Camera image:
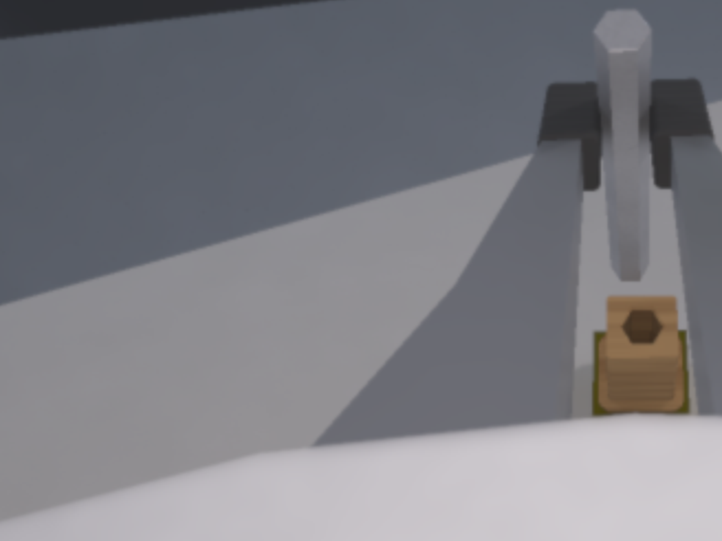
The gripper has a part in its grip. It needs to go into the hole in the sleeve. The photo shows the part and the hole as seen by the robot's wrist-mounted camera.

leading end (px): (629, 265)
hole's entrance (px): (642, 326)
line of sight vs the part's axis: 22°
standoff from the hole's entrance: 12 mm
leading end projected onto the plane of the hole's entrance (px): (629, 292)
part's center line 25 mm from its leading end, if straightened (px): (630, 199)

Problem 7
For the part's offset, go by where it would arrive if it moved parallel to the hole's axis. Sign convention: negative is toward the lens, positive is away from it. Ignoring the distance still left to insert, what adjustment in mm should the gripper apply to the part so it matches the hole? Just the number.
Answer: -7

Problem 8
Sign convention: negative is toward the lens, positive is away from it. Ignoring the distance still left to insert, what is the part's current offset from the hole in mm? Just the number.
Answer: 7

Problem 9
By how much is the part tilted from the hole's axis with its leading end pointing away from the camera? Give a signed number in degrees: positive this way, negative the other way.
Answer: 4

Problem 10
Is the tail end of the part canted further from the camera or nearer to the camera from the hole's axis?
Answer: nearer
